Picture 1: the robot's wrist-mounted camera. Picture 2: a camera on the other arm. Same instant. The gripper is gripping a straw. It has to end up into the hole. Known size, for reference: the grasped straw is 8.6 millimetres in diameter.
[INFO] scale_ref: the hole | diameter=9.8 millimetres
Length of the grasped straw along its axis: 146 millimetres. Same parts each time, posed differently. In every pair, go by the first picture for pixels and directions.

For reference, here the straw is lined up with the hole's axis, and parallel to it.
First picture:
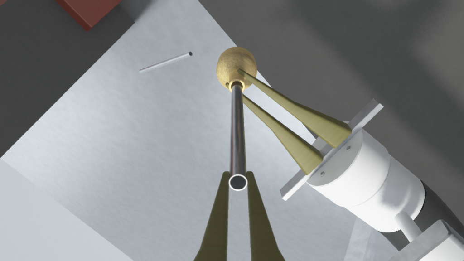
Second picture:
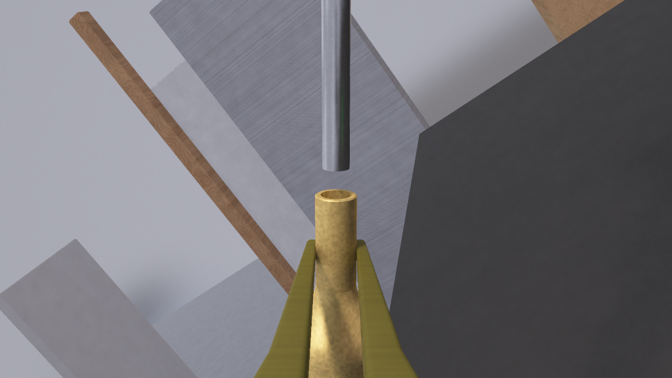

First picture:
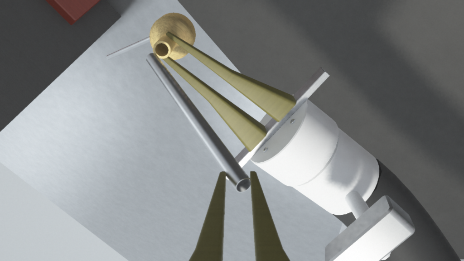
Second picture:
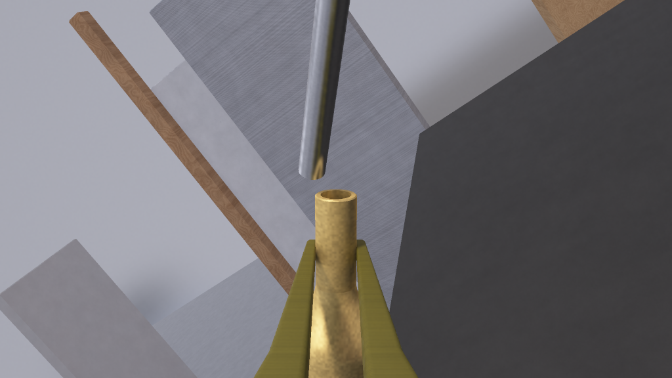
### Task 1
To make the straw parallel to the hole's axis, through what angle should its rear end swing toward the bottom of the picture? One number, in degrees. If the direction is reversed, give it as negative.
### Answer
-12

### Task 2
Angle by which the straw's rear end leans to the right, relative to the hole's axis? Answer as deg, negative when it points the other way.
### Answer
26

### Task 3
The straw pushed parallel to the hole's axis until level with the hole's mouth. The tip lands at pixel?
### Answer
[153, 56]

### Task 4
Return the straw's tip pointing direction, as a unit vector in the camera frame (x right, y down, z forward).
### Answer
[-0.43, -0.53, 0.73]

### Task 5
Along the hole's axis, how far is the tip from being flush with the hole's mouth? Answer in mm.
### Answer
7.5 mm

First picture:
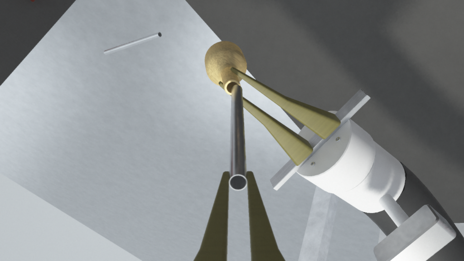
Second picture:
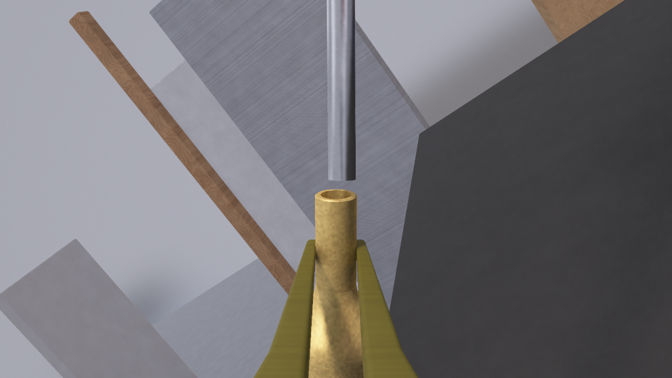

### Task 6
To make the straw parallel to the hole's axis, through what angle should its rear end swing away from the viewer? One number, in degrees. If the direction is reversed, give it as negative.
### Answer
7

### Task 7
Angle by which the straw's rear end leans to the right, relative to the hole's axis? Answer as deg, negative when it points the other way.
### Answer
-5

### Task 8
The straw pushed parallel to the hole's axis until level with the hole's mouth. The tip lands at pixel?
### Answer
[236, 87]

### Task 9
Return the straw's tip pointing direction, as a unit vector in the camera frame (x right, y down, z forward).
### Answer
[0.01, -0.38, 0.92]

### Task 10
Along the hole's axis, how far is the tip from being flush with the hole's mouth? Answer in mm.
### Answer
5.5 mm

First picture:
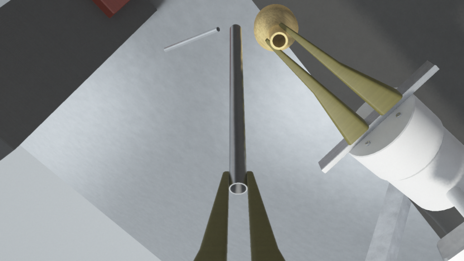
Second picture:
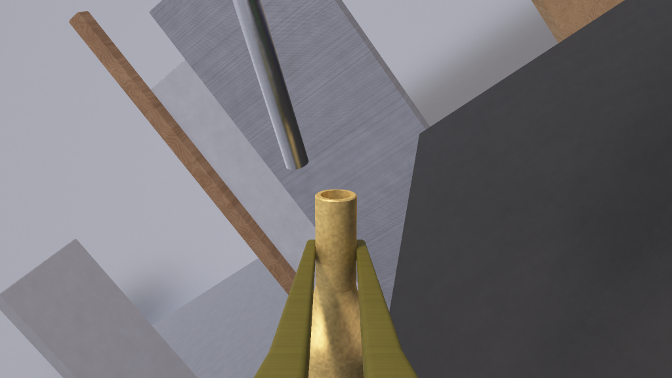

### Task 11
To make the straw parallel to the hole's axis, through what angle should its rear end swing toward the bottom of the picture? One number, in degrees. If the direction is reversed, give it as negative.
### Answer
-20

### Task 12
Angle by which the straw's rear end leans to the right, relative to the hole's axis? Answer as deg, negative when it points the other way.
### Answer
3

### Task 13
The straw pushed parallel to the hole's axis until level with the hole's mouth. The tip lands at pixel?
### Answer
[235, 28]

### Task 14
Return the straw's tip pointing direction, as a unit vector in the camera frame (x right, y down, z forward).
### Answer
[0.00, -0.69, 0.73]

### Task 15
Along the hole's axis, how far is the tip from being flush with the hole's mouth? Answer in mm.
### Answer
3.0 mm

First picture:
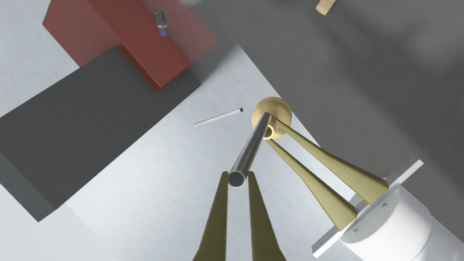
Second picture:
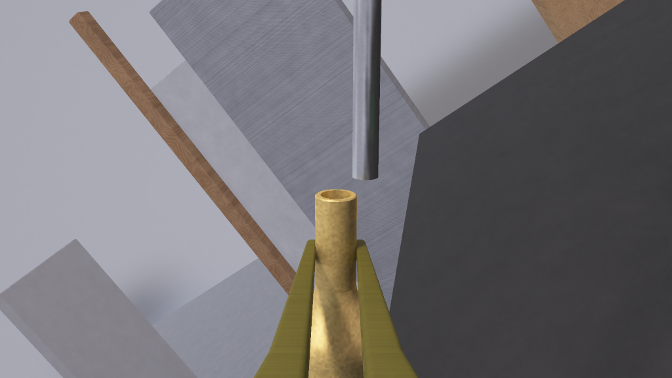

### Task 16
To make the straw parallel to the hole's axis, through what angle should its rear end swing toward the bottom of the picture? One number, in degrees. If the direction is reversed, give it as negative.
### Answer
0

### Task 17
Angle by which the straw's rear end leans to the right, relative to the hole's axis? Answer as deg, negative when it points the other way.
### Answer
0

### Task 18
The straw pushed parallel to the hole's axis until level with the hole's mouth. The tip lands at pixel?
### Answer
[266, 116]

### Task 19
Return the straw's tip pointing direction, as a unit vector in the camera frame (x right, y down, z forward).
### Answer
[0.17, -0.23, 0.96]

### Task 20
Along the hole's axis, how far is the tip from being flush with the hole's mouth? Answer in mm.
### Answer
3.7 mm

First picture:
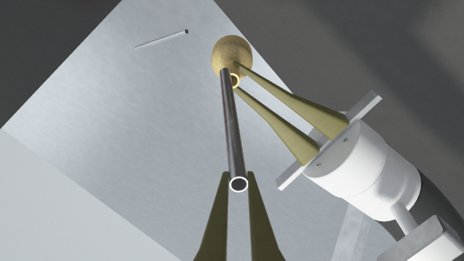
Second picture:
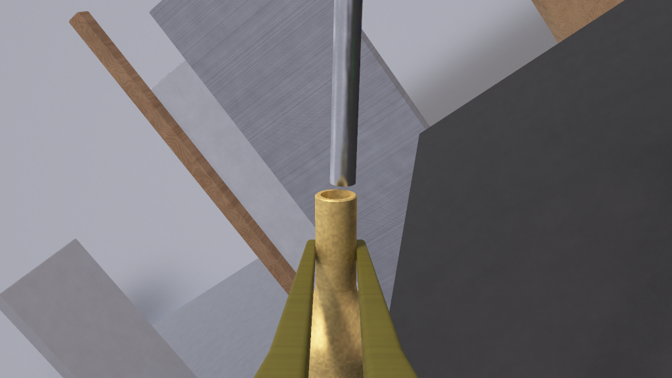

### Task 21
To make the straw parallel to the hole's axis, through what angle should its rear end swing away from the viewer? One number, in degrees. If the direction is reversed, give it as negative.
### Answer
-1

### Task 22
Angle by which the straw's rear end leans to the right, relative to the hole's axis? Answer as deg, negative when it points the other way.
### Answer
4

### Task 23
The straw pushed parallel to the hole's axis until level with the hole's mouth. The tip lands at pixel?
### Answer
[224, 72]

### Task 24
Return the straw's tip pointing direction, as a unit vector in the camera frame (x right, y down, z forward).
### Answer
[-0.06, -0.48, 0.88]

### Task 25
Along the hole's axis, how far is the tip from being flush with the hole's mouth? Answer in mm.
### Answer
1.7 mm
